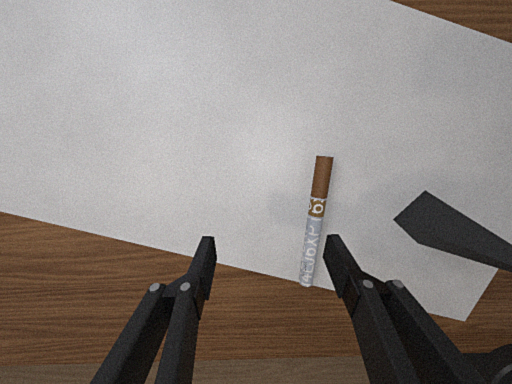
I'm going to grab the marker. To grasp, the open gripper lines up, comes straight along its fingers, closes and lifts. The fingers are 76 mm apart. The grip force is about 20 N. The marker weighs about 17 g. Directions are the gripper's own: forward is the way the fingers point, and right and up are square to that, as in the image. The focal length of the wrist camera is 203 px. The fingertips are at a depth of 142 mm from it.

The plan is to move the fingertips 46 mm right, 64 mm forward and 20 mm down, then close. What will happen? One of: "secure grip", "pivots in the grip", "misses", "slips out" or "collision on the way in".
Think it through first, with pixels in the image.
Open fingertips: [273, 215] and [347, 214]
Their height above the table: 10 mm
Way in: clear.
The fingers overlap it by 9 mm from their tips.
Width at the pads: 16 mm
Once gripped, the pads press on it head-on.
Weight: about 17 g
Center of mass: [314, 223]
The pads can hold that.
Answer: secure grip

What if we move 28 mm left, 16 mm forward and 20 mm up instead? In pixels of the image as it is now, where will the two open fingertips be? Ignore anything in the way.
[177, 211] and [283, 209]

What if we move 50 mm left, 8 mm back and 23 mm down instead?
[147, 279] and [253, 278]

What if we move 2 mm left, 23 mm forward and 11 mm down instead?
[220, 236] and [311, 235]

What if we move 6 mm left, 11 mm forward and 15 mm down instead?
[212, 251] and [309, 250]
